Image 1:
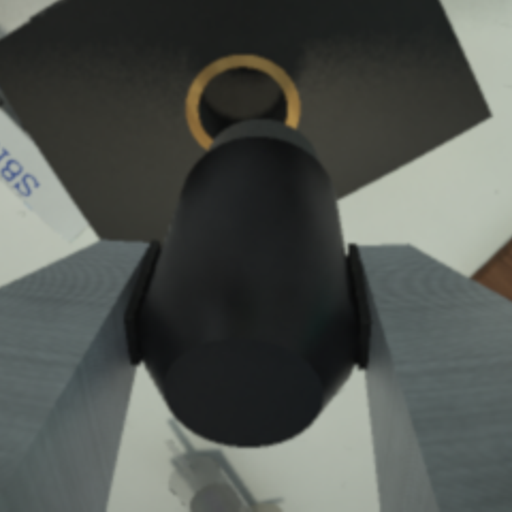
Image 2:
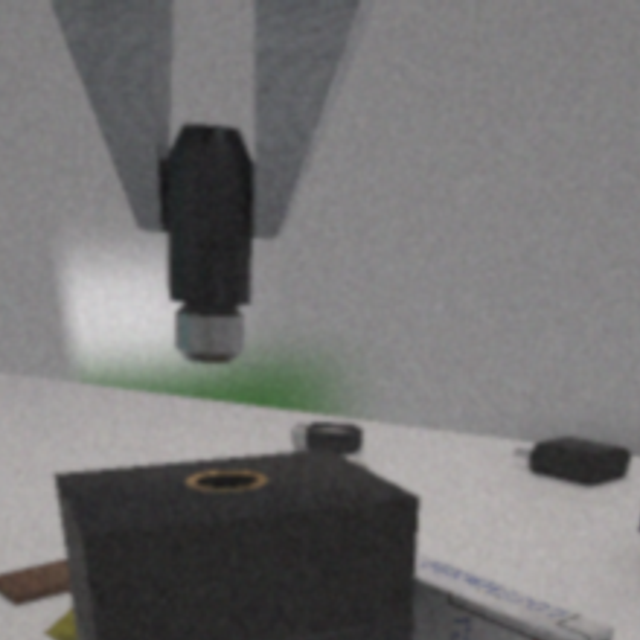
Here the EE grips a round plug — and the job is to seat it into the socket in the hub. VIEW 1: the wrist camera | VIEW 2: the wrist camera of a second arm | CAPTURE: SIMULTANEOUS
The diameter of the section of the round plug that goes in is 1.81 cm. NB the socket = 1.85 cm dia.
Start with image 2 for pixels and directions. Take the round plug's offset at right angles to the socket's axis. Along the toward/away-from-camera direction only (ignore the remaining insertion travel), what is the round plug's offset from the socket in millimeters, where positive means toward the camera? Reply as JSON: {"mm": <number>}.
{"mm": 0.9}
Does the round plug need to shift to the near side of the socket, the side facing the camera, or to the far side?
far
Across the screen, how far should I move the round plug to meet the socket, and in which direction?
3.1 mm to the right
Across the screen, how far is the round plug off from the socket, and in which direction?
3.1 mm to the left
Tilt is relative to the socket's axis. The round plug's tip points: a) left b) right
a
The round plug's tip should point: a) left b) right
b
